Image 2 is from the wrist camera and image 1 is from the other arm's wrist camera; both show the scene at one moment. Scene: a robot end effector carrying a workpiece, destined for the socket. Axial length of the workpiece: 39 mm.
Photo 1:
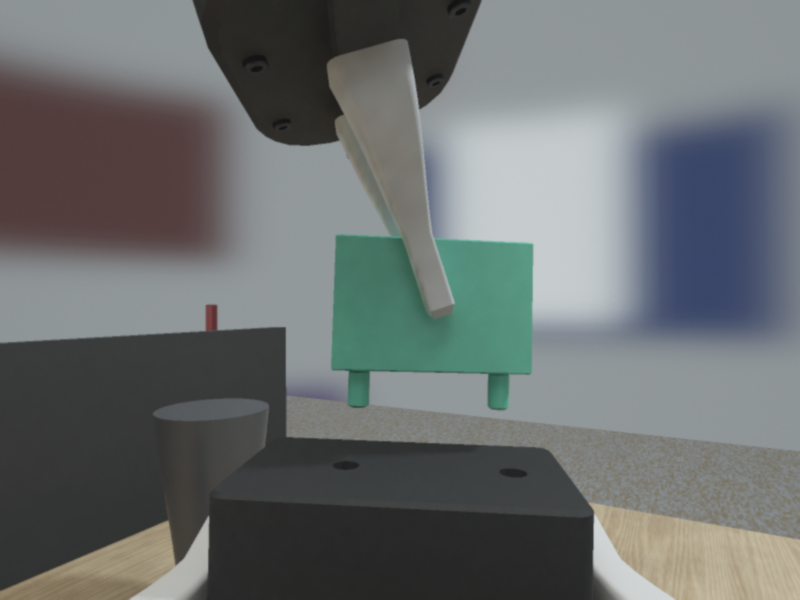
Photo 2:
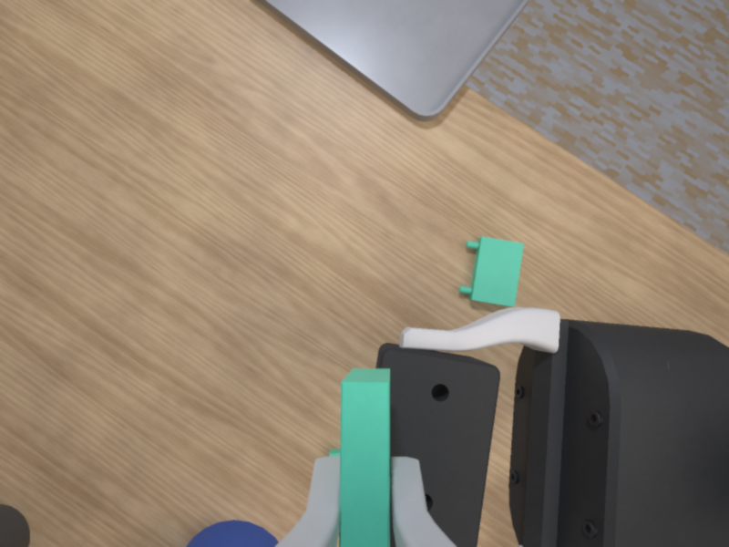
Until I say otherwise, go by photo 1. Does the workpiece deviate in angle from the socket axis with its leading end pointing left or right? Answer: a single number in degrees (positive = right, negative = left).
0
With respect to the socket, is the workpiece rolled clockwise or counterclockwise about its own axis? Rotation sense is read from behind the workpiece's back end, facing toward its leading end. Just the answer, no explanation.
Counterclockwise
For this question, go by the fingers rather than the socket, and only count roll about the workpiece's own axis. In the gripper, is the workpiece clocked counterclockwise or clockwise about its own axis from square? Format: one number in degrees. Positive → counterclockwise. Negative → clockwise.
0
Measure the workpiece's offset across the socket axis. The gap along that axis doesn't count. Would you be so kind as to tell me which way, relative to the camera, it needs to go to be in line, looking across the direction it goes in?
Toward the camera
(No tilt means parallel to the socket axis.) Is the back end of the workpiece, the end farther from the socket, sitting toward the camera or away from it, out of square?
Away from it
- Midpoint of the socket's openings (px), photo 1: (428, 469)
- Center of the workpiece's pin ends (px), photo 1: (428, 408)
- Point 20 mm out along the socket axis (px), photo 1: (430, 368)
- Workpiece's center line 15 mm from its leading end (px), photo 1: (430, 343)
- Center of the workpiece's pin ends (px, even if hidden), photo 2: (372, 446)
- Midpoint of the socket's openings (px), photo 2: (432, 447)
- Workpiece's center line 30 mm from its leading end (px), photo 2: (366, 481)
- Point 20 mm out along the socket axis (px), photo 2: (442, 468)
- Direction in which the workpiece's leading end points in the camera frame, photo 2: [0.06, 0.10, 0.99]
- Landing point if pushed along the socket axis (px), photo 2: (372, 438)
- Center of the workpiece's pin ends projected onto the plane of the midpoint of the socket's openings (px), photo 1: (428, 443)
